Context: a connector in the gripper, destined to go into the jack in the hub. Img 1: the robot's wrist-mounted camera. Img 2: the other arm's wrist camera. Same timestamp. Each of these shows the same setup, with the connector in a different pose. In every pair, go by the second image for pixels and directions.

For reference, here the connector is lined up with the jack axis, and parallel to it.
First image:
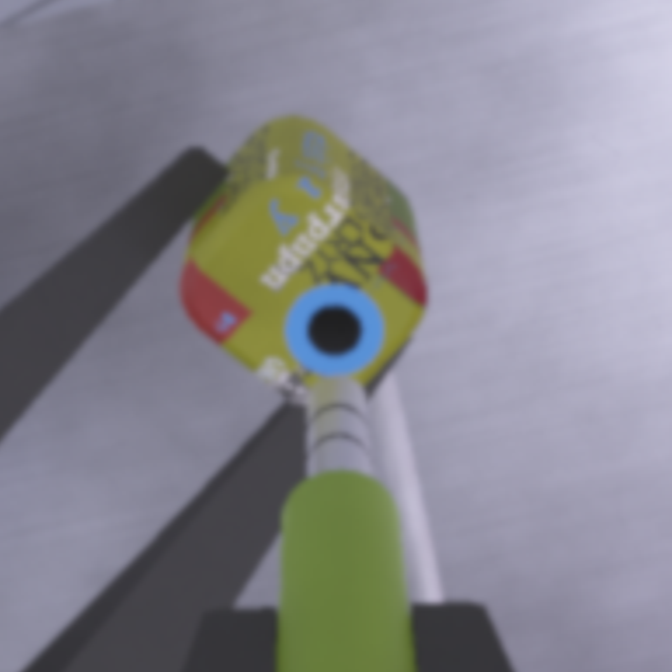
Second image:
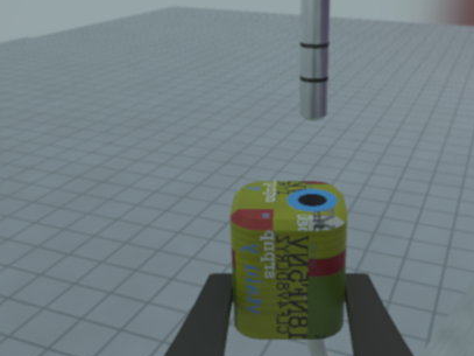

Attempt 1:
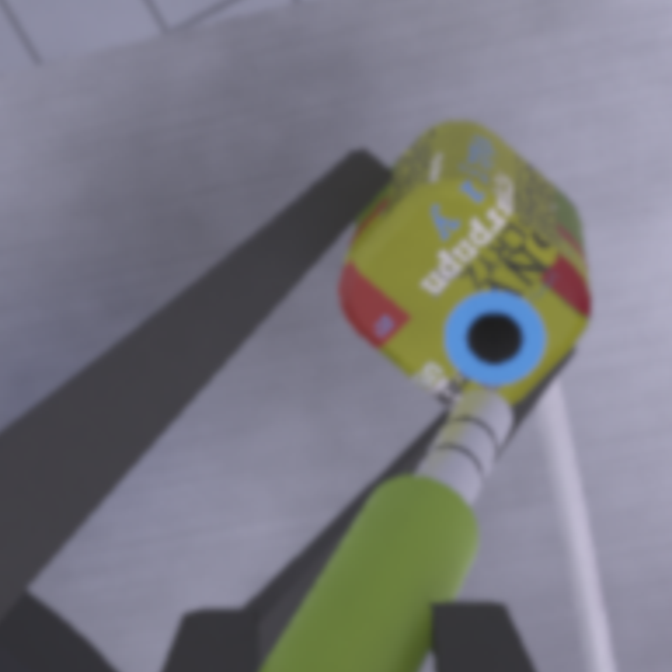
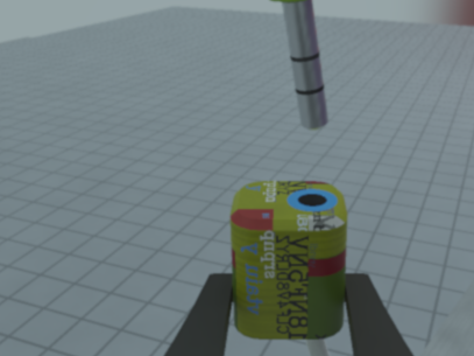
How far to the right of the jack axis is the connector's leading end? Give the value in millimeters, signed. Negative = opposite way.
0.4

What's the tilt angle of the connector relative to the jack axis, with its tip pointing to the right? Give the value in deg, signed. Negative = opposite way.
8

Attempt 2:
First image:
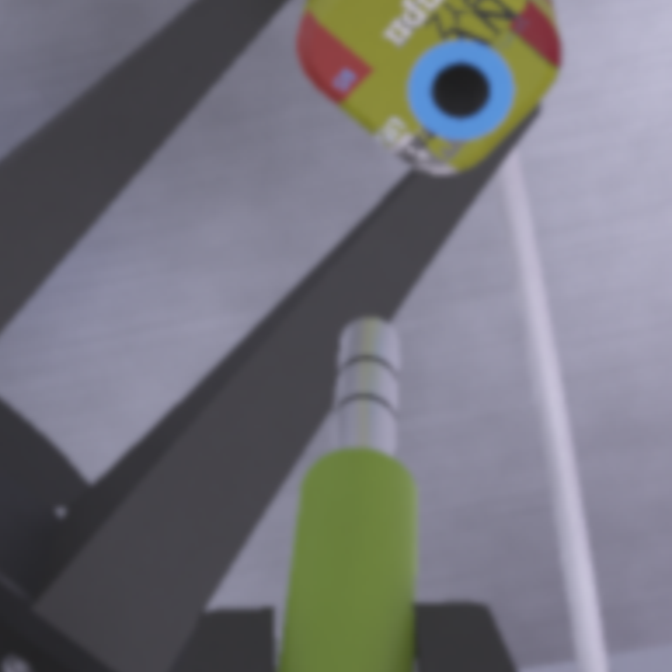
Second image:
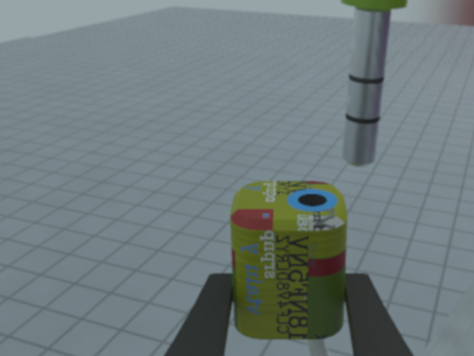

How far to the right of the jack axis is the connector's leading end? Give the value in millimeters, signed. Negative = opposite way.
9.5

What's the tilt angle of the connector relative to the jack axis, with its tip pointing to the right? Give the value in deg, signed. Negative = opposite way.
-3

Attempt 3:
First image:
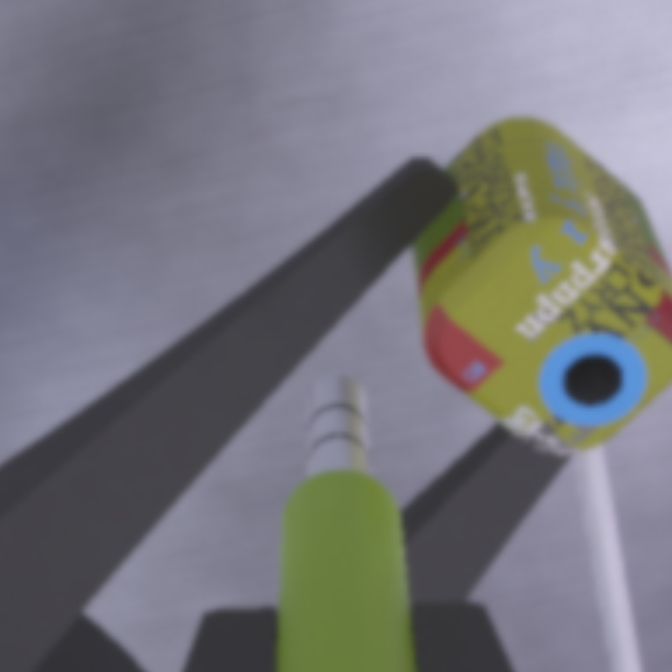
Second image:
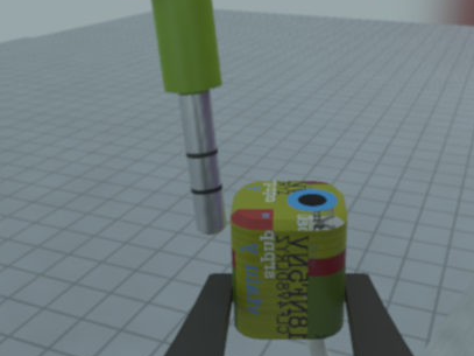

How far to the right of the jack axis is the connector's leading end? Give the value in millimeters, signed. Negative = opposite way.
-22.3

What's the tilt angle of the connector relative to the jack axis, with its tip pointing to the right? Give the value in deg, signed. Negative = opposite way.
5
